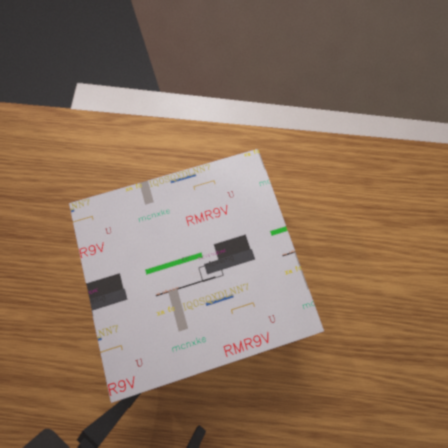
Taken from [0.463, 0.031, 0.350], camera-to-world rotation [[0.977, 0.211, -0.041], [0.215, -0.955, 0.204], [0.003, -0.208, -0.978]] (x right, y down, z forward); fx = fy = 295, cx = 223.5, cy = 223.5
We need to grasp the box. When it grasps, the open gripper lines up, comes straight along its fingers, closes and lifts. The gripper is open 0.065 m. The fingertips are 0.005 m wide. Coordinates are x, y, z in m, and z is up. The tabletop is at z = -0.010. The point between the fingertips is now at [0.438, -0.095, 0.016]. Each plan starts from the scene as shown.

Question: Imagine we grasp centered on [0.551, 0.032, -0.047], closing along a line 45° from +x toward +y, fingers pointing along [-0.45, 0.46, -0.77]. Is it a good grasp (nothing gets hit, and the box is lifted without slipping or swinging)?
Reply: No.

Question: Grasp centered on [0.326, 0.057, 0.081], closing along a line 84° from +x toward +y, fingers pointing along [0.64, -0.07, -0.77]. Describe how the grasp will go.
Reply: It slips out as the fingers close.
